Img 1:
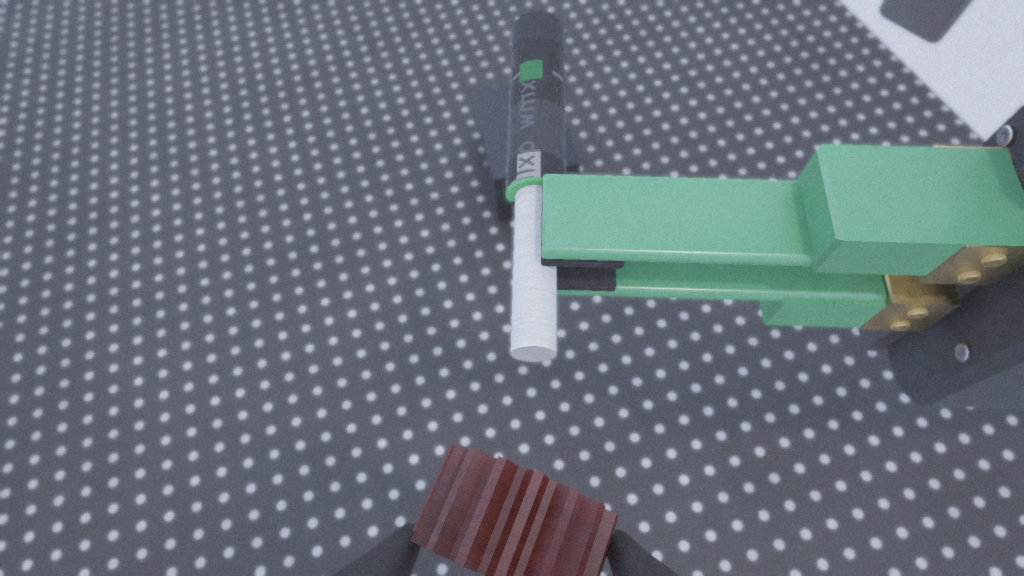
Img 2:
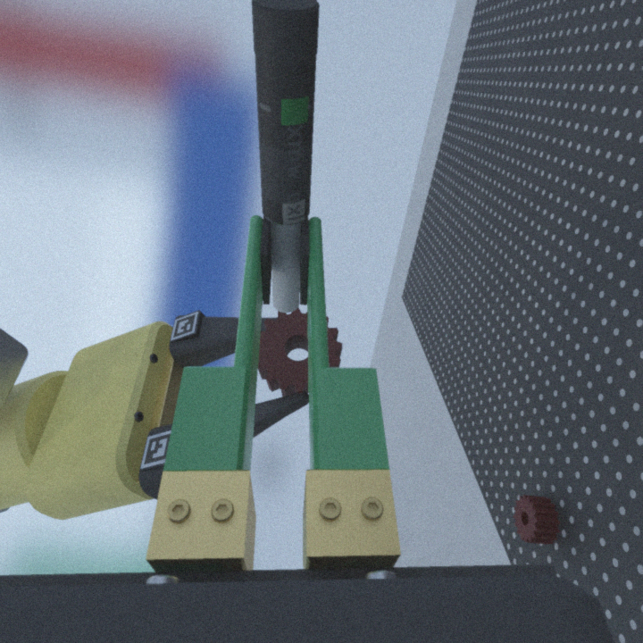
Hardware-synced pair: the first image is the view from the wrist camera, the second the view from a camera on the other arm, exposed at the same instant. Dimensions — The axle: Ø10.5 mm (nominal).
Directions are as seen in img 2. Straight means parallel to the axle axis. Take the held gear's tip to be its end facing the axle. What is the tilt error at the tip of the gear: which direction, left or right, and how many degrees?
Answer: Left, 2°

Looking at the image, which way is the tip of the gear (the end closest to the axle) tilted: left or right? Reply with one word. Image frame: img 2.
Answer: left

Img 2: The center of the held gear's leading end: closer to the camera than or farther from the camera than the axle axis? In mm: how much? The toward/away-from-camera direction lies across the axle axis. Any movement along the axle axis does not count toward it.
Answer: 0 mm

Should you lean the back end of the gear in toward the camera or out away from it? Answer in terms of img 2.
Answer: toward
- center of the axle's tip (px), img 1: (533, 354)
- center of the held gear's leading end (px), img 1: (532, 482)
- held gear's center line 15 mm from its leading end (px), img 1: (505, 552)
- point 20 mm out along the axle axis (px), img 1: (532, 442)
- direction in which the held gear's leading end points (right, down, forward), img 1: [0.38, -0.85, 0.37]
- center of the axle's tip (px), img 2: (286, 303)
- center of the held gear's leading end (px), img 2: (298, 347)
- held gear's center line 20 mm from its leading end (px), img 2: (298, 360)
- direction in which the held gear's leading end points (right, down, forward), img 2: [0.03, -0.36, -0.93]
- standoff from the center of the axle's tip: 28 mm
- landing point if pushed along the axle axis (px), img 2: (299, 303)
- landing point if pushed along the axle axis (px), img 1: (534, 361)
